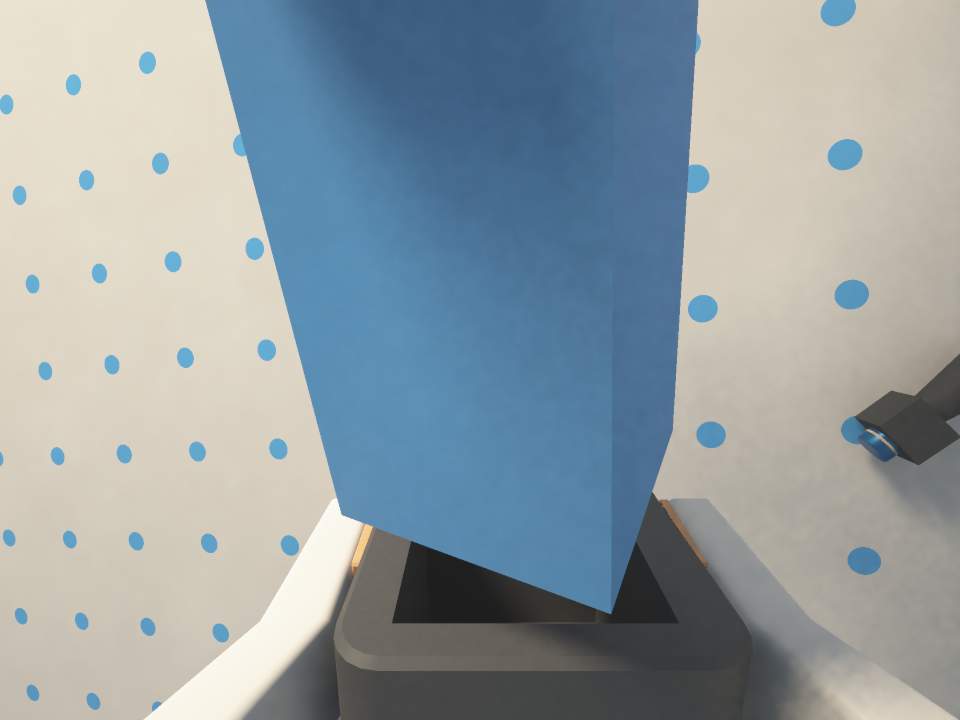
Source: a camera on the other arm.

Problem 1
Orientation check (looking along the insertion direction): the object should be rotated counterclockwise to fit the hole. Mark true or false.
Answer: True

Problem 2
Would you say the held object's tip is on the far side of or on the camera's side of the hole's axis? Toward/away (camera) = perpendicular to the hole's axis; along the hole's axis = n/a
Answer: camera's side

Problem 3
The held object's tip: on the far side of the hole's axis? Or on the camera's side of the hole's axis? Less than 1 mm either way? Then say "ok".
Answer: camera's side

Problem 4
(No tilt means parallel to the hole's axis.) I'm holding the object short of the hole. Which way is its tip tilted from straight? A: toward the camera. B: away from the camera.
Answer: B

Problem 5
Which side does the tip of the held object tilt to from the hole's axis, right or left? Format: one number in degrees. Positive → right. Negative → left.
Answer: 5
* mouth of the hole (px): (522, 536)
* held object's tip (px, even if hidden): (520, 475)
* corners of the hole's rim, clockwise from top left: (424, 482), (604, 482), (679, 623), (391, 623)
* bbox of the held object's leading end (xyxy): [354, 406, 663, 609]
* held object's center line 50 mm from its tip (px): (492, 135)
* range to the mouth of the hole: 9.1 cm
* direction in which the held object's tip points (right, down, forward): [0.10, 0.92, 0.37]
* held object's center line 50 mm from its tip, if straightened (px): (528, 141)
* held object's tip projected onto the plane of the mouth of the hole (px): (518, 558)
